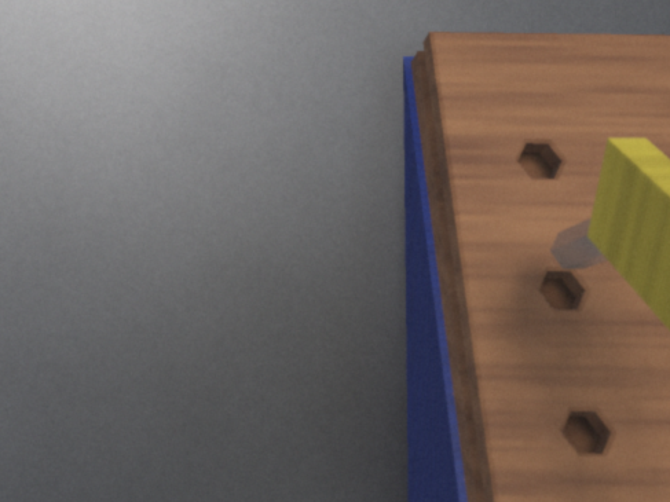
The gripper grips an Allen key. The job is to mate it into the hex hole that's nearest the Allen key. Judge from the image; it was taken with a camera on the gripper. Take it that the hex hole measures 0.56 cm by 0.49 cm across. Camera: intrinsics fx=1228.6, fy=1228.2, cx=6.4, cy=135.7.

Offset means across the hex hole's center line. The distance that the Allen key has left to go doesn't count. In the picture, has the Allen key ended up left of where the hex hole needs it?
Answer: Yes
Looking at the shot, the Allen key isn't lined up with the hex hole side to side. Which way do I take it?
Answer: Right
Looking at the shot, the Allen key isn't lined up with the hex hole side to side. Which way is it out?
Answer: Left
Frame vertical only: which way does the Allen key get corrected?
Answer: Toward the bottom
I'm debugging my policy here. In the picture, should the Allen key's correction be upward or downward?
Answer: Downward
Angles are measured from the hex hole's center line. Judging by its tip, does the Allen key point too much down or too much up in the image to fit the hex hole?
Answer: up
